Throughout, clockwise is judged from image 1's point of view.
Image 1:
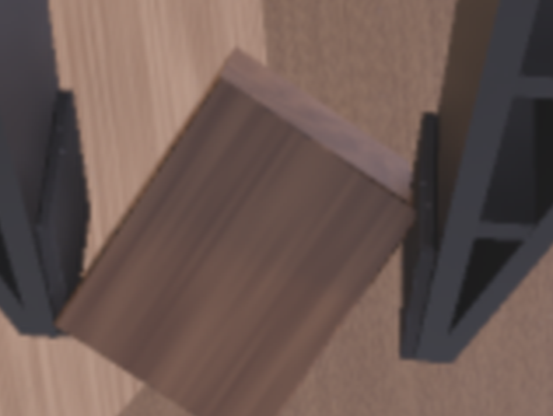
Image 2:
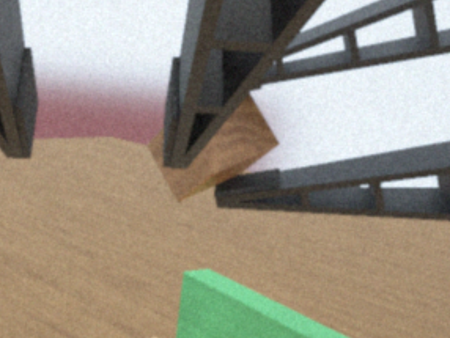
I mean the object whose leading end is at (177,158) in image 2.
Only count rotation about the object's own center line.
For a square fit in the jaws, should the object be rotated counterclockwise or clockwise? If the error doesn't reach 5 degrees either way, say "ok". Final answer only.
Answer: Counterclockwise

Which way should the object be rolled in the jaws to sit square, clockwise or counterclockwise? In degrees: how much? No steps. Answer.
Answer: 30.5 degrees counterclockwise
